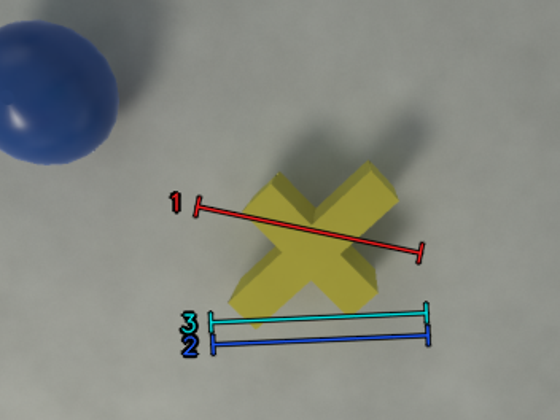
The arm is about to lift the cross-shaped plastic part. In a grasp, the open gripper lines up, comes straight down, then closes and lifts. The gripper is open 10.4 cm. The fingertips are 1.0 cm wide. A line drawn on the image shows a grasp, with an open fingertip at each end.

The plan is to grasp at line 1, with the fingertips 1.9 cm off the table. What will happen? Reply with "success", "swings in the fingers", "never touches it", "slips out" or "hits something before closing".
success
